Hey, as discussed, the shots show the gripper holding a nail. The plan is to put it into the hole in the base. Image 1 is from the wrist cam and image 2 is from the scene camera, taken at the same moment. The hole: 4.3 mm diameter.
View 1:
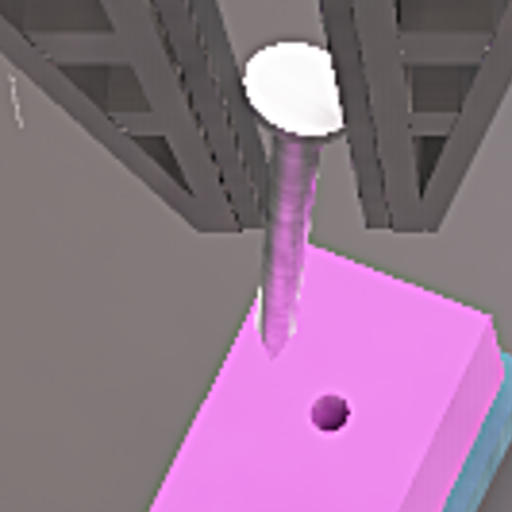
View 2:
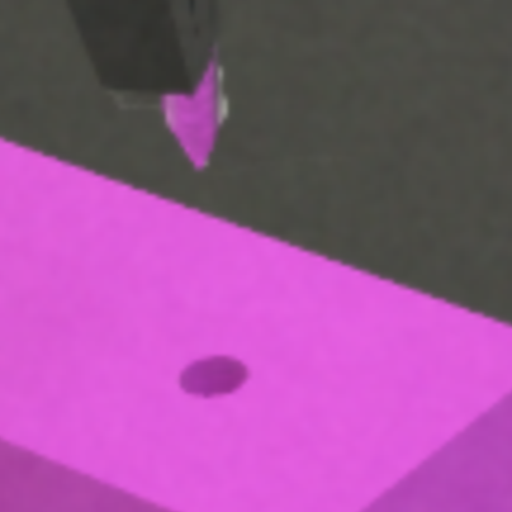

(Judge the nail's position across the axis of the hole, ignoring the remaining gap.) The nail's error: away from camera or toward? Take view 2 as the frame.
Away from the camera.

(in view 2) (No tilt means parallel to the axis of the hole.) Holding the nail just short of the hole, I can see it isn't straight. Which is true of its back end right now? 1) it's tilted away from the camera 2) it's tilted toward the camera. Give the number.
2

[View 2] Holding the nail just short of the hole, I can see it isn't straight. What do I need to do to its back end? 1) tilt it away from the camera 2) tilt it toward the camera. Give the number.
1

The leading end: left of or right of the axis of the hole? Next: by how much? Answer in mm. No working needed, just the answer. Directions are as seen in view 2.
right, 1.1 mm

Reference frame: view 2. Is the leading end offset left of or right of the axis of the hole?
right
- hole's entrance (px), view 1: (329, 413)
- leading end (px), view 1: (271, 357)
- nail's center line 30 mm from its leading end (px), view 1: (299, 114)
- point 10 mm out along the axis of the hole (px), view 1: (303, 375)
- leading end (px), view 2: (199, 164)
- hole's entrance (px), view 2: (213, 376)
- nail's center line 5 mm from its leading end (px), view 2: (195, 113)
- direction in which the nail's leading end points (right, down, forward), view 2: [0.05, 0.63, 0.78]
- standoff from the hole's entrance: 13.6 mm
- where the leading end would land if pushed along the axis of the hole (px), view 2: (229, 357)
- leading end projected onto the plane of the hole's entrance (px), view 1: (311, 410)
